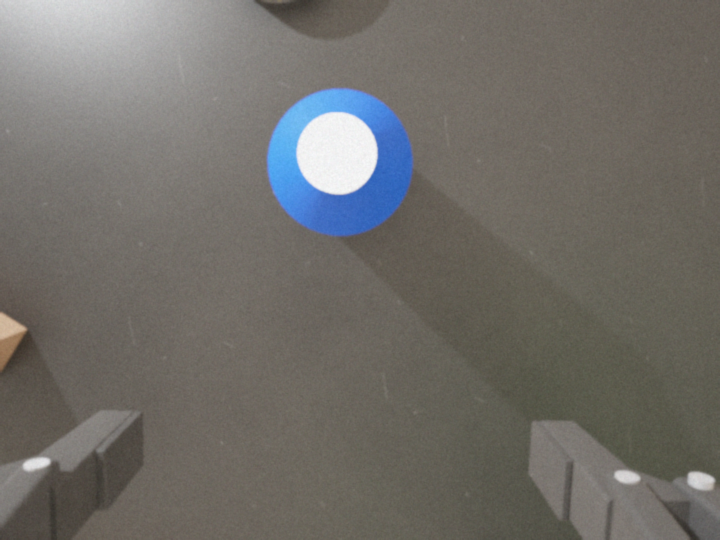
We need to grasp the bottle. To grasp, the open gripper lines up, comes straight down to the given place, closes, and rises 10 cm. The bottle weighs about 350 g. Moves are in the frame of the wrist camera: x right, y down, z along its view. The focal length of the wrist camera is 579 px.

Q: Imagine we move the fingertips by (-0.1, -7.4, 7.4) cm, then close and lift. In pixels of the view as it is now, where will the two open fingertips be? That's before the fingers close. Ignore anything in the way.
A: (212, 195) and (473, 203)

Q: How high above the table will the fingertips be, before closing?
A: 16.7 cm

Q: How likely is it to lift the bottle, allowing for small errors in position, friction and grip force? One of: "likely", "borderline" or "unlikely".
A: unlikely

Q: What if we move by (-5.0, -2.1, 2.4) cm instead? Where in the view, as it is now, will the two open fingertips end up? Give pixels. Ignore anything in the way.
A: (10, 347) and (345, 355)

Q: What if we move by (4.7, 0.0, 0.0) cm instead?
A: (322, 438) and (706, 446)

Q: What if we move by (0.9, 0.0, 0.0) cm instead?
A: (176, 438) and (562, 446)

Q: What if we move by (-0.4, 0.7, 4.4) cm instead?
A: (179, 420) and (480, 427)

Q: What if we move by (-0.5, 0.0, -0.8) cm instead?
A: (112, 447) and (519, 456)

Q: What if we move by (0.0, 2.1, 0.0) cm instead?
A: (143, 516) and (529, 524)

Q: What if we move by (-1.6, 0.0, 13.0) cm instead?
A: (210, 361) and (419, 366)
